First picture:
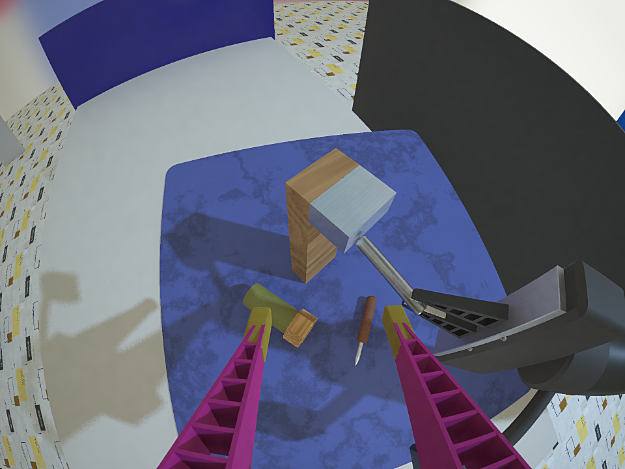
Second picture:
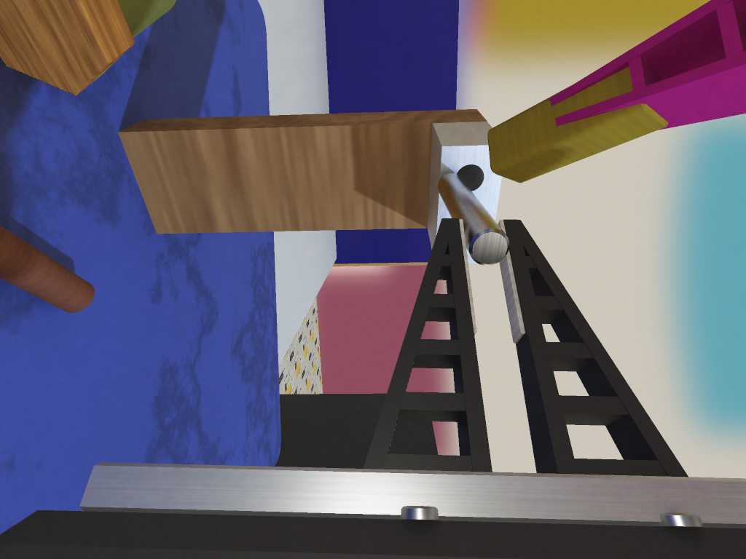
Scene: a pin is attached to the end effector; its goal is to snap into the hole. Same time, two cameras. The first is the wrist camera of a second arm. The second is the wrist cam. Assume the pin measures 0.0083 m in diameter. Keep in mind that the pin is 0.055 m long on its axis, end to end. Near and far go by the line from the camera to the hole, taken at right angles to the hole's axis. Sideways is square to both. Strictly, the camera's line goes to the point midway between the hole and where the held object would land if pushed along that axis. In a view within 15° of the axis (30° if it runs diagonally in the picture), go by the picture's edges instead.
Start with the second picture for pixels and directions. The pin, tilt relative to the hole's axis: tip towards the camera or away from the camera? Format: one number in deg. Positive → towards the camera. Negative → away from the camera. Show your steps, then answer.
Tip at (450, 185)
50 mm back along its center line: (484, 239)
If it were straight, that would be at (480, 268)
The difference has a component of 23.9 px towards the camera
At about 3.74 px/mm, that's 23.9 / 3.74 = 6.4 mm
Its rear end leans asin(6.4 / 50) = 7° that way, so its tip points away from the camera
Final answer: -7
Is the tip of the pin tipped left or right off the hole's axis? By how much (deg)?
left, 4°
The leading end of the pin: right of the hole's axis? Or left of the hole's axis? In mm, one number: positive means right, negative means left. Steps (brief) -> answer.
Tip at (450, 185), hole at (469, 178)
Gap along the axis ≈ 1.6 mm
Pushed straight in, it lands at (449, 183)
Its miss has a component of 20.7 px left
Scale that way ≈ 3.15 px/mm
Offset = 20.7 / 3.15 = 6.6 mm
Final answer: -6.6
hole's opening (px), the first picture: (358, 234)
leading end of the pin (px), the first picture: (360, 239)
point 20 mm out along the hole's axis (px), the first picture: (385, 257)
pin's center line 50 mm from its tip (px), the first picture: (416, 304)
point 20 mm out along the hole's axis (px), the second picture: (481, 203)
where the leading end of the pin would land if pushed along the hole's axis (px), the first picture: (358, 238)
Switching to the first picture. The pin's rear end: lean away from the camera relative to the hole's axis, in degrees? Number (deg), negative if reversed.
-4
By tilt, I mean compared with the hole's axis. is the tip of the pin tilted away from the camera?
yes
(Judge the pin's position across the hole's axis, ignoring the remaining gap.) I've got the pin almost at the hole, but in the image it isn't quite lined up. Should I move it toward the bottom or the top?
top
